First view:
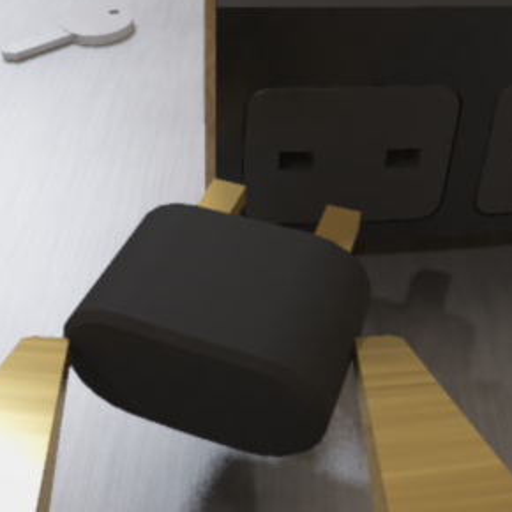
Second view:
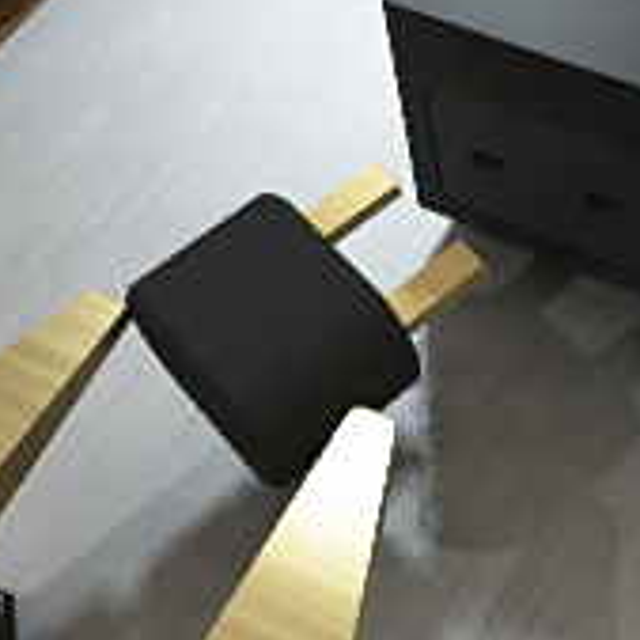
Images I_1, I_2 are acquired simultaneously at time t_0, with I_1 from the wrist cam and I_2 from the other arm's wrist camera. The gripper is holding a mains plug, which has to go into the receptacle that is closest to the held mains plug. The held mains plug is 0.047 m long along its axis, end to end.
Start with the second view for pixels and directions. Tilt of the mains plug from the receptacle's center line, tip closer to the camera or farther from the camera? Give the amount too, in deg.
8° closer
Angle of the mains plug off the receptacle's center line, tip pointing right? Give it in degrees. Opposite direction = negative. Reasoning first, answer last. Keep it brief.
Tip at (431, 215)
30 mm back along its center line: (286, 324)
If it were straight, that would be at (340, 362)
The difference has a component of 67.3 px left
At about 6.39 px/mm, that's 67.3 / 6.39 = 10.5 mm
Its back end leans asin(10.5 / 30) = 20° that way, so its tip points right
Final answer: +20
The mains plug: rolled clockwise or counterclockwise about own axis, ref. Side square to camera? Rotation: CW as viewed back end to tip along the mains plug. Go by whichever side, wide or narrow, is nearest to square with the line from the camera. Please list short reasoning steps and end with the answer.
Across its tip, its midline runs from (378, 166) to (487, 268)
Square to the camera, that would run from (380, 147) to (482, 284)
So it's rolled about 31° counterclockwise
Final answer: counterclockwise
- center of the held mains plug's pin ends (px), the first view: (286, 202)
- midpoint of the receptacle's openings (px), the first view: (349, 159)
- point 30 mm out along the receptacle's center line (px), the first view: (375, 262)
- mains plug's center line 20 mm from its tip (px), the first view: (249, 273)
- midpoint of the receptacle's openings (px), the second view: (545, 184)
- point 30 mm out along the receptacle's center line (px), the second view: (463, 326)
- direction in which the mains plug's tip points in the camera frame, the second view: [0.75, -0.54, 0.39]
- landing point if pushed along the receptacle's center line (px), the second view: (470, 153)
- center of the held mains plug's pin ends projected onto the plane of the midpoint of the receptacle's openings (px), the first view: (280, 157)
